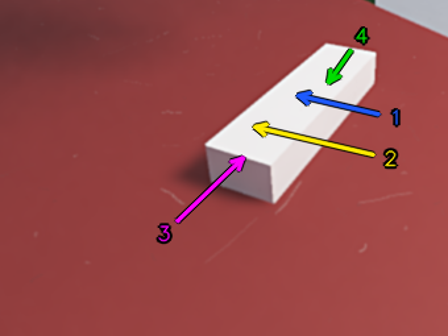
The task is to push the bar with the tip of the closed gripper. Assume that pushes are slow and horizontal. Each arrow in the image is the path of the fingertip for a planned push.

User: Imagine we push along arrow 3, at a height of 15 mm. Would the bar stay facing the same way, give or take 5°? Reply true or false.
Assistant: true
